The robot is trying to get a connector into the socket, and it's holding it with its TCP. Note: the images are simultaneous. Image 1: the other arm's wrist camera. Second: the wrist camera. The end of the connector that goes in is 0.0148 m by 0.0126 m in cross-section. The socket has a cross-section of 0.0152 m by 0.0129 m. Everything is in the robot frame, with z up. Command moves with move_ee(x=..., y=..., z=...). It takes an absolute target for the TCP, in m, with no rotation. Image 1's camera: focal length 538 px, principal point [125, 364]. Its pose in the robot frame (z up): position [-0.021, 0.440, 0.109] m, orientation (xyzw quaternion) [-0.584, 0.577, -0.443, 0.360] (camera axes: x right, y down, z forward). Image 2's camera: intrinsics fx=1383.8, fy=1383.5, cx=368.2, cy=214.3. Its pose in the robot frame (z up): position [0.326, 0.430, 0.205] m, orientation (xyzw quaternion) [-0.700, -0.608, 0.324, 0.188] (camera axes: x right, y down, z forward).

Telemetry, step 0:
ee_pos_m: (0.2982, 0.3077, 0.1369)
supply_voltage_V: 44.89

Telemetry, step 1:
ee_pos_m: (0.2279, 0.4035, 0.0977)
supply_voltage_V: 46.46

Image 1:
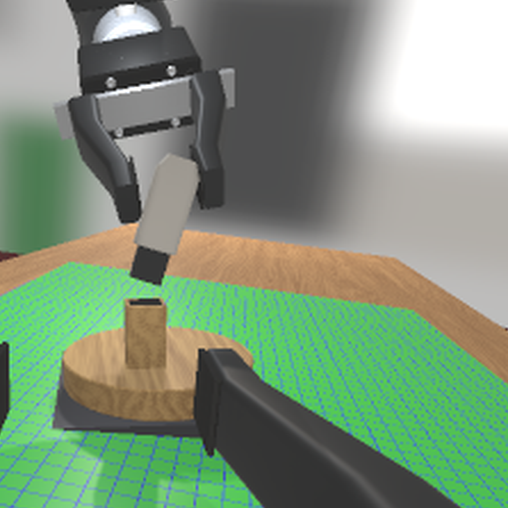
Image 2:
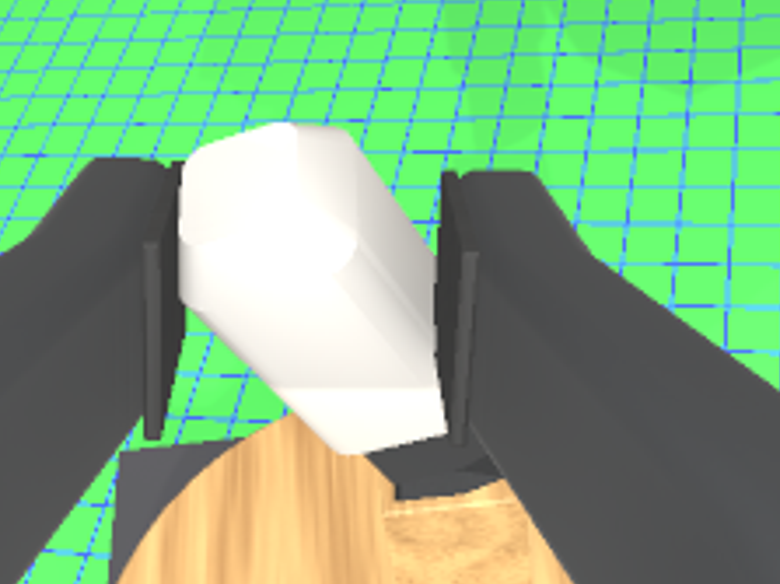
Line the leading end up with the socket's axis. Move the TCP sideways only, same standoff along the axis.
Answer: move_ee(x=0.2254, y=0.4033, z=0.0977)

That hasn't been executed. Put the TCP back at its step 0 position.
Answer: move_ee(x=0.2982, y=0.3077, z=0.1369)
